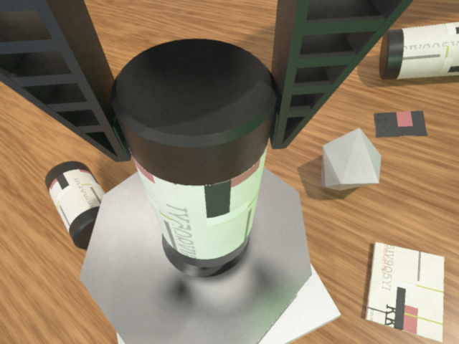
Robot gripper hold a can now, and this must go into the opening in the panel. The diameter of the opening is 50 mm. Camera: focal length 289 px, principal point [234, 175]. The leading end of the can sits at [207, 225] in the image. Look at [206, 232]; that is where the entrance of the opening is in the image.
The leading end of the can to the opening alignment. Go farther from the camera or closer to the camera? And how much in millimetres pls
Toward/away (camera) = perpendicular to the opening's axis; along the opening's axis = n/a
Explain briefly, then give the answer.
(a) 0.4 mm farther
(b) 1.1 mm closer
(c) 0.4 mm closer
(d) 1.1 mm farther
Leading end at [207, 225], opening at [206, 232]
Gap along the axis ≈ 5.7 mm
Pushed straight in, it lands at [208, 230]
Its miss has a component of 1.8 px farther from the camera
Scale that way ≈ 1.61 px/mm
Offset = 1.8 / 1.61 = 1.1 mm
Answer: b
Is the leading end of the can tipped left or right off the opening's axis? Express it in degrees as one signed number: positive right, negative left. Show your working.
Leading end at [207, 225]
50 mm back along its center line: [203, 173]
If it were straight, that would be at [197, 173]
The difference has a component of 5.8 px right
At about 2.43 px/mm, that's 5.8 / 2.43 = 2.4 mm
Its rear end leans asin(2.4 / 50) = 3° that way, so its leading end points left
Answer: -3
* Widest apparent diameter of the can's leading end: 79 px
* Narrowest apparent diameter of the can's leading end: 71 px
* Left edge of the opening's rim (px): [162, 242]
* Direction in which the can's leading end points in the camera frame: [-0.04, 0.58, 0.81]
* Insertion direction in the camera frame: [0.01, 0.58, 0.82]
